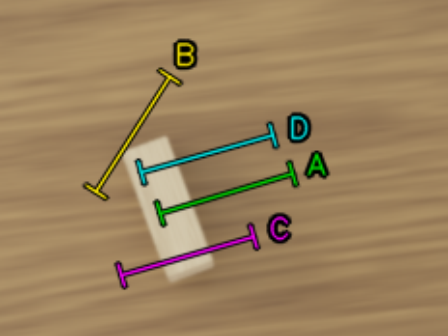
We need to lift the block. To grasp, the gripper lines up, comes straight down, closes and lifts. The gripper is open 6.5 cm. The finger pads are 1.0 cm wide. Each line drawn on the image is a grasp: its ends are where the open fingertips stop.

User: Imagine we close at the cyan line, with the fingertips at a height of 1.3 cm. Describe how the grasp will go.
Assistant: A finger hits the block on the way in.
